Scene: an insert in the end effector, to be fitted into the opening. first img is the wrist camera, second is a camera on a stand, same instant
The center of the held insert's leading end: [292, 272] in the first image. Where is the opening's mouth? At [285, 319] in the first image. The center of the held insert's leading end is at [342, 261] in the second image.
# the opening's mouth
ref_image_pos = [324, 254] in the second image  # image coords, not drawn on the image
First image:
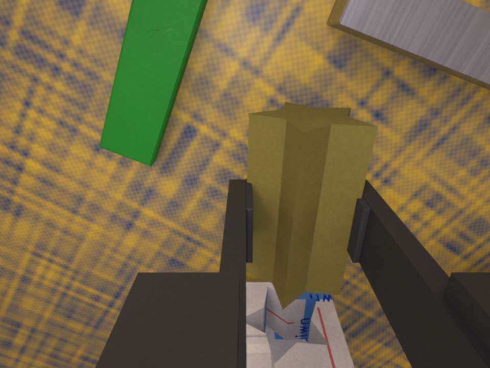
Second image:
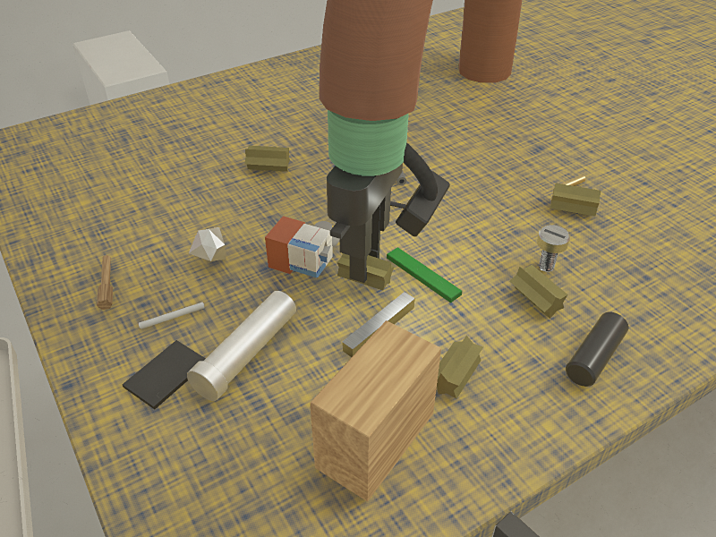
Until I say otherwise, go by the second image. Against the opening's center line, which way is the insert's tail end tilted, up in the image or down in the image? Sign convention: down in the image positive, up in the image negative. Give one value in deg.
1
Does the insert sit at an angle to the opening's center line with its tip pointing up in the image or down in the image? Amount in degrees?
Up, 1 degree
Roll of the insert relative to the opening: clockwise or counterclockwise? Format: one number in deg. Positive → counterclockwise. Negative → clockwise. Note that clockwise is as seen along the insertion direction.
0
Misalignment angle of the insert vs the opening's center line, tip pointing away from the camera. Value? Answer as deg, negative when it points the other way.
1
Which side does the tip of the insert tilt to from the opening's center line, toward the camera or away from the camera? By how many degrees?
Away, 1 degree
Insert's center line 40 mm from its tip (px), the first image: [307, 151]
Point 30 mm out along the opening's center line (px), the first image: [291, 249]
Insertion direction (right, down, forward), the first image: [0.00, 0.89, 0.45]
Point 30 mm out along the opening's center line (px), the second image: [351, 262]
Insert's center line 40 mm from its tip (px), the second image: [379, 273]
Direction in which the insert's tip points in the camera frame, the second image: [-0.90, -0.29, 0.32]
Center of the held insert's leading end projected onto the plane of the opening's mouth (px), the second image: [323, 256]
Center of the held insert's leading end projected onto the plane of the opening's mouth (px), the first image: [288, 317]
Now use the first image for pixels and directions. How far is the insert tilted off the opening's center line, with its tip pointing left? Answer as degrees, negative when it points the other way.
1
